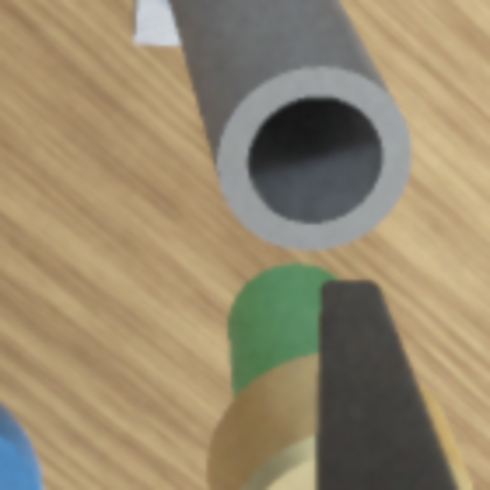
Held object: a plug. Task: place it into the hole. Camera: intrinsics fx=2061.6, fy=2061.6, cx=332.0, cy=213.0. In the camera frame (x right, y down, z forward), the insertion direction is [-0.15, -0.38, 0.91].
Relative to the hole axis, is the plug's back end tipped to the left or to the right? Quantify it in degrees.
left, 1°
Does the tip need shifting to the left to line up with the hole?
no
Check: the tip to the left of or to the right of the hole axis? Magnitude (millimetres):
left, 6.6 mm
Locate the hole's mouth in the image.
(315, 160)
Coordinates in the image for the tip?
(293, 323)
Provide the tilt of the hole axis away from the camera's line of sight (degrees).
23°
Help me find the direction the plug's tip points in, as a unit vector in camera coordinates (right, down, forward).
[-0.13, -0.38, 0.92]
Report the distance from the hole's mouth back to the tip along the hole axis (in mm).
34.2 mm
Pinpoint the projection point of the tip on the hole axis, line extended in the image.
(378, 313)
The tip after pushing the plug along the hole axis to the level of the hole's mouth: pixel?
(244, 168)
